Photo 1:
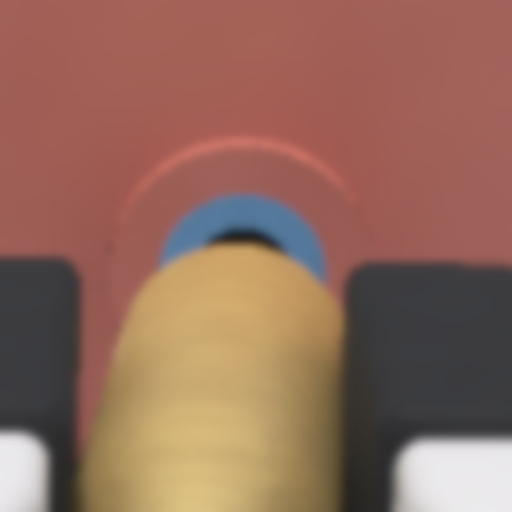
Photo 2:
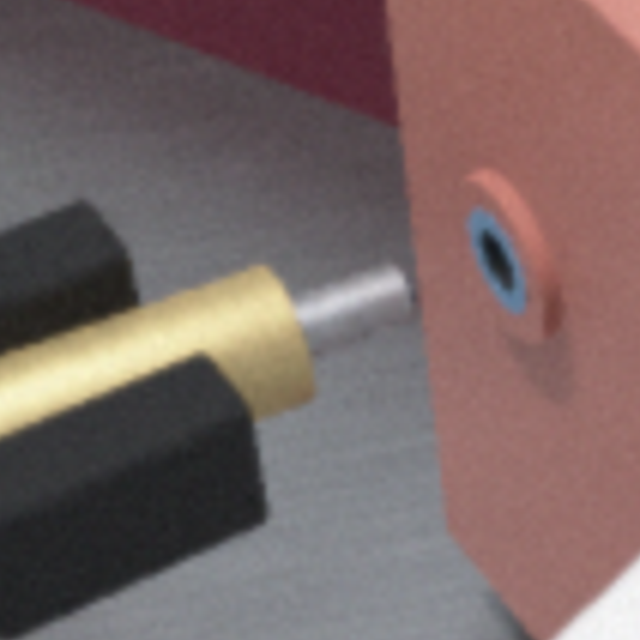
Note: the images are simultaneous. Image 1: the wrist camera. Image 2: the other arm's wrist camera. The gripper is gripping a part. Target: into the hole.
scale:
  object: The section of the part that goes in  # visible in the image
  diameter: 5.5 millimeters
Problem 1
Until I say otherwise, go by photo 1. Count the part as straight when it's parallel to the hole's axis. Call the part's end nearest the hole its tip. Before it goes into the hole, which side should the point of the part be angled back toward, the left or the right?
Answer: It should be angled back toward the left.
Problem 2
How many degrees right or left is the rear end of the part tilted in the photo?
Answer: 5° left.
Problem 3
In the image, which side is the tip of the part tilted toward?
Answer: Right
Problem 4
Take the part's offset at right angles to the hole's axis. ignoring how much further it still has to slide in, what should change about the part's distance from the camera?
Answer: make it farther
